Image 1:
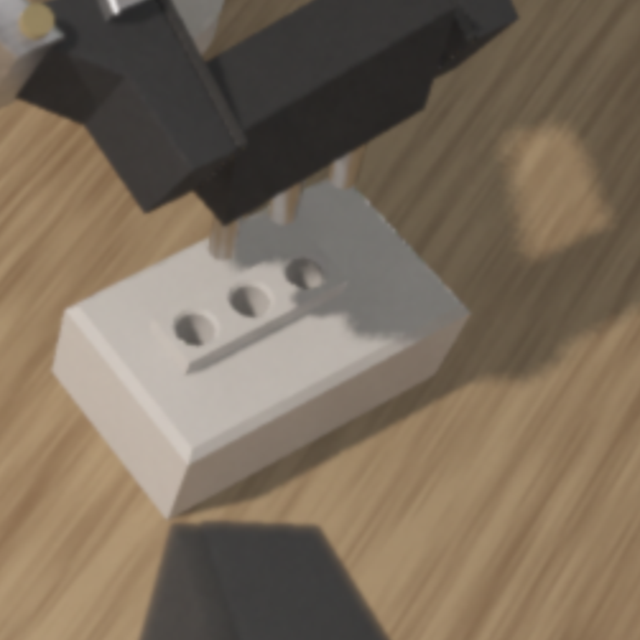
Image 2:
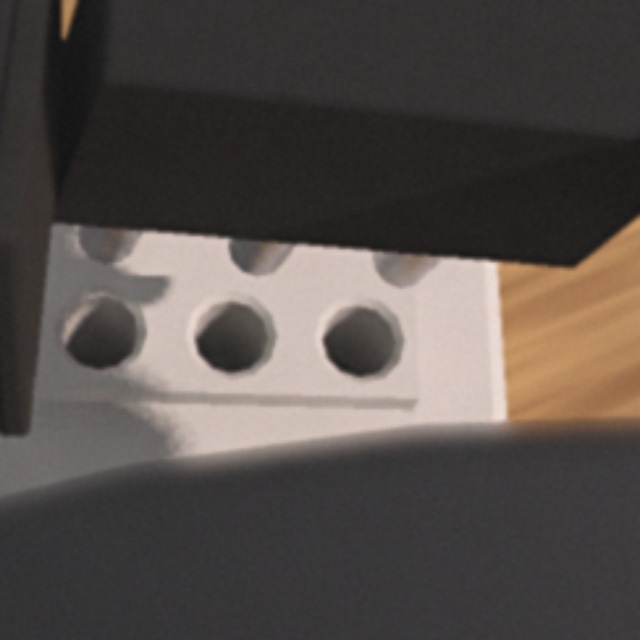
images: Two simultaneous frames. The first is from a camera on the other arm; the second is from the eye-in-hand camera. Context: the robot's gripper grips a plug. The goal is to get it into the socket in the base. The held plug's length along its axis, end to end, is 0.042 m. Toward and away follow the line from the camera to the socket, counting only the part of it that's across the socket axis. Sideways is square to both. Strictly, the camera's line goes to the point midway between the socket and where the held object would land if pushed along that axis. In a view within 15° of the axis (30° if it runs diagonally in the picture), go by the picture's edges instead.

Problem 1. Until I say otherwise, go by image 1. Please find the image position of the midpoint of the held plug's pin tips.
x=283, y=212

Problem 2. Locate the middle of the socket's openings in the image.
x=251, y=299

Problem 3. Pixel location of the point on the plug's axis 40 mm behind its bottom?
x=318, y=47

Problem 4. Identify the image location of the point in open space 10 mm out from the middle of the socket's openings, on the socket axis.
x=264, y=264

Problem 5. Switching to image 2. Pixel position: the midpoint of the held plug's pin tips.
x=257, y=247

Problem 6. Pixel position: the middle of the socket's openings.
x=231, y=334

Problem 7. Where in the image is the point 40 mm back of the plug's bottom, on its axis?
x=415, y=26

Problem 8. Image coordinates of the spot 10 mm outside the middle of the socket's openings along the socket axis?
x=241, y=300

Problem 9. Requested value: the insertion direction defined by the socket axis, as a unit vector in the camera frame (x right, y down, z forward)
[-0.12, 0.47, 0.87]

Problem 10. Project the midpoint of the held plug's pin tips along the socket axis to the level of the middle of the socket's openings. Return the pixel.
x=231, y=336

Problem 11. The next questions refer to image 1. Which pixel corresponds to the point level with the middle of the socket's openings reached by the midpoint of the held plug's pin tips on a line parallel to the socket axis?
x=250, y=298

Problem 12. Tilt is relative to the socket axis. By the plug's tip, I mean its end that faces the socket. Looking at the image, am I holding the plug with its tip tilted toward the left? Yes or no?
No

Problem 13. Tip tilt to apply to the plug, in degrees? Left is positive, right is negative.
+5°

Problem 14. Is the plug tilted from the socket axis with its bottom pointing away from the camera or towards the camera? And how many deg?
away, 6°

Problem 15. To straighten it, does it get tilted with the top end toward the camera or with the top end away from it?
Top away
